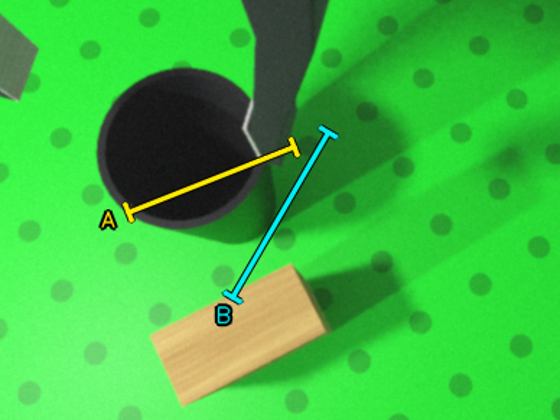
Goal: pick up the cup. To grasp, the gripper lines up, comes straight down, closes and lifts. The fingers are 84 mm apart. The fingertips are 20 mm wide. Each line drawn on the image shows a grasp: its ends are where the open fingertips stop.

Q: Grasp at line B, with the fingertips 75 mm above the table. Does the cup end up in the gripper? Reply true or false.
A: false
